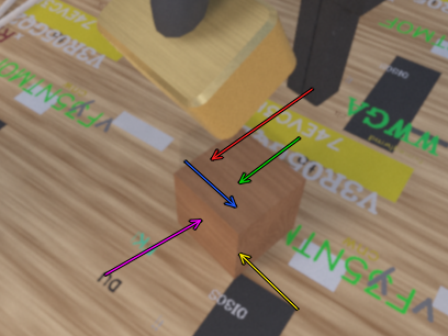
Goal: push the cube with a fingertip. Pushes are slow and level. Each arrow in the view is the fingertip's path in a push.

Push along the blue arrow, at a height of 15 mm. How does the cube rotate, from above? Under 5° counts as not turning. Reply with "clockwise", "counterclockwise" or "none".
none
